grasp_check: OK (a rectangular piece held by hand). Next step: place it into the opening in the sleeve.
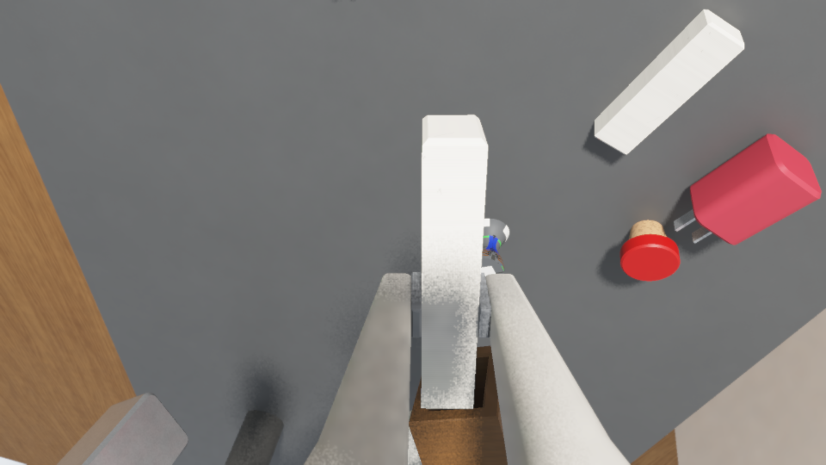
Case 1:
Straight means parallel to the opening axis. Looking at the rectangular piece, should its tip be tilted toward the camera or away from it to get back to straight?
toward
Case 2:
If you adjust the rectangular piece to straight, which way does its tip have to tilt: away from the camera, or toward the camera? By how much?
Toward the camera, 5 degrees
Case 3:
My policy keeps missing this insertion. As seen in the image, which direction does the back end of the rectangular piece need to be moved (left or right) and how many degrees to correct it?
Left, 14 degrees
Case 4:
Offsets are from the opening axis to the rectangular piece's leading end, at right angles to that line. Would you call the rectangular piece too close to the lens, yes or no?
Yes
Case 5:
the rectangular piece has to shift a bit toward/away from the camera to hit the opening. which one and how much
away, 7.2 mm
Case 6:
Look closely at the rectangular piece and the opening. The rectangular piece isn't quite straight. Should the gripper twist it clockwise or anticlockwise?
clockwise
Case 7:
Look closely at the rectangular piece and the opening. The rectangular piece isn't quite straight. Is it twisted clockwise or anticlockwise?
anticlockwise
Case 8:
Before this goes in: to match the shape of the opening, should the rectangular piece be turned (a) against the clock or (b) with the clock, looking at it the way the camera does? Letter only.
b
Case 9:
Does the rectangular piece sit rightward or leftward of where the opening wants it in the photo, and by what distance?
Leftward, 3.7 mm
